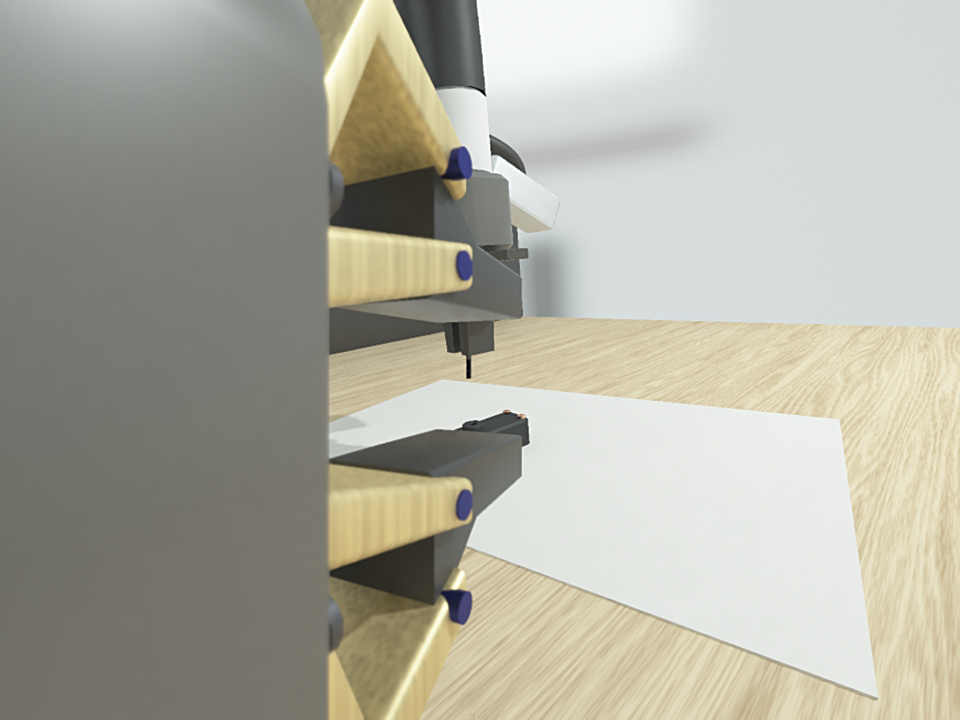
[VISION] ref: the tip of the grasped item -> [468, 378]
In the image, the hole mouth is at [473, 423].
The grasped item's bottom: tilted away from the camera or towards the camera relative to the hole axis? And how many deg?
Can't tell exactly from this view: somewhere between 0° and 33° away. I'd look again from closer, or from another side.
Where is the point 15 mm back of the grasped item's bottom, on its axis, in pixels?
[468, 358]
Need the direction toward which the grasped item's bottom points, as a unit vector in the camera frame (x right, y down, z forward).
[-0.01, 0.95, 0.33]
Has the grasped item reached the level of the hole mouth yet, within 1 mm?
no
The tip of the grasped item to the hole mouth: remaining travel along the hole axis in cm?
3.42 cm
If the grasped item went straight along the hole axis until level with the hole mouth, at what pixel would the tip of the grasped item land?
[472, 423]
